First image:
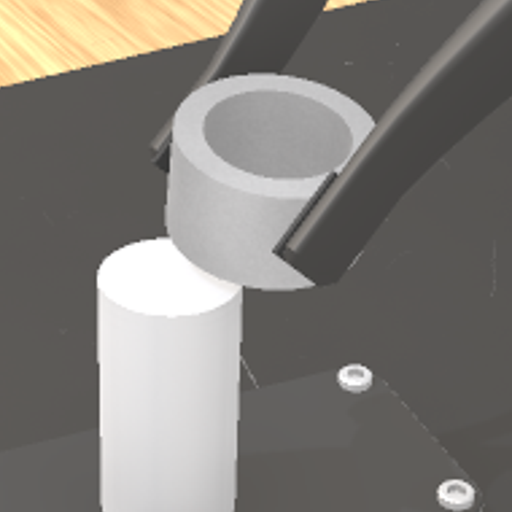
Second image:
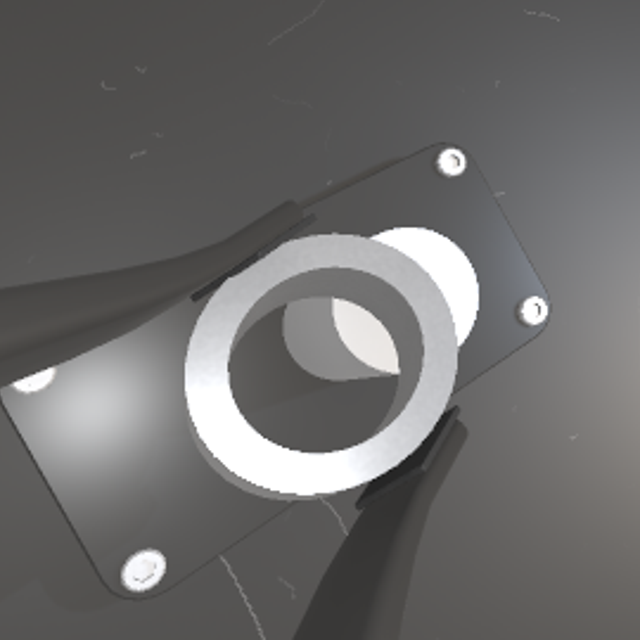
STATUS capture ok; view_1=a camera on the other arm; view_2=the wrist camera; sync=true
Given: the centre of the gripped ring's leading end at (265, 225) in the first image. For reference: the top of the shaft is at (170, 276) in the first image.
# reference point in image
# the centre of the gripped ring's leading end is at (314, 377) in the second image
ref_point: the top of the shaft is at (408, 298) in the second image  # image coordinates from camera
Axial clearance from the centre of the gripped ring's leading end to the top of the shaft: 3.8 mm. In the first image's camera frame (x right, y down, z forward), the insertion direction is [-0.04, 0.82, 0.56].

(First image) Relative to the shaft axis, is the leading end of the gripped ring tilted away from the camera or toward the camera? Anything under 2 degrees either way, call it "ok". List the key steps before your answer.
Leading end at (265, 225)
10 mm back along its center line: (272, 175)
If it were straight, that would be at (268, 170)
The difference has a component of 4.2 px toward the camera
At about 3.13 px/mm, that's 4.2 / 3.13 = 1.3 mm
Its back end leans asin(1.3 / 10) = 7° that way, so its leading end points away from the camera
Answer: away

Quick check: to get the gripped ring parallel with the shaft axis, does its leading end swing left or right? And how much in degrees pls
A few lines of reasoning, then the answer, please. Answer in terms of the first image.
Leading end at (265, 225)
10 mm back along its center line: (272, 175)
If it were straight, that would be at (268, 170)
The difference has a component of 4.3 px right
At about 6.41 px/mm, that's 4.3 / 6.41 = 0.7 mm
Its back end leans asin(0.7 / 10) = 4° that way, so its leading end points left
Answer: right, 4 degrees

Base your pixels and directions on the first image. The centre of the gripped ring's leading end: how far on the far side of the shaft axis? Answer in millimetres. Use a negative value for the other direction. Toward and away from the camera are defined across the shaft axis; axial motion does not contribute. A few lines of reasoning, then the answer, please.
The first image: leading end at (265, 225), shaft at (170, 276)
The second image: leading end at (314, 377), shaft at (408, 298)
Let g be the gap along the axis, d the offset away from the first image's camera, and s the offset to the right in the first image
s ≈ 14.8 mm
In the first image it looks 8.2 mm out along the axis: 0.85 g + 0.53 d - 0.02 s = 8.2
In the second image it looks 6.3 mm across the axis (down is positive): 0.98 d - 0.22 s = 6.3
Solving: g = 3.9 mm, d = 9.8 mm
Answer: 9.8

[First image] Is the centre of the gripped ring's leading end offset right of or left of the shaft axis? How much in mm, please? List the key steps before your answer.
Leading end at (265, 225), shaft at (170, 276)
Gap along the axis ≈ 3.8 mm
Pushed straight on, it lands at (264, 245)
Its miss has a component of 93.7 px right
Scale that way ≈ 6.33 px/mm
Offset = 93.7 / 6.33 = 14.8 mm
Answer: right, 14.8 mm

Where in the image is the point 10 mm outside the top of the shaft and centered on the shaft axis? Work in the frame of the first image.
(170, 220)

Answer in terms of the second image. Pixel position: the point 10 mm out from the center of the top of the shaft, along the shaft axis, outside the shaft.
(426, 292)

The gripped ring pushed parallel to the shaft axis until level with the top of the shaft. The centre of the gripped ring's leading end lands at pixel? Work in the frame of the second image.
(309, 378)

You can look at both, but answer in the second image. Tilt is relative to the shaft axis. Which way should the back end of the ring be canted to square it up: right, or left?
It should be canted right.

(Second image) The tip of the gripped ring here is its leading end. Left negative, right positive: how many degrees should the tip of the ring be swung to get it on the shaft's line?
-5°
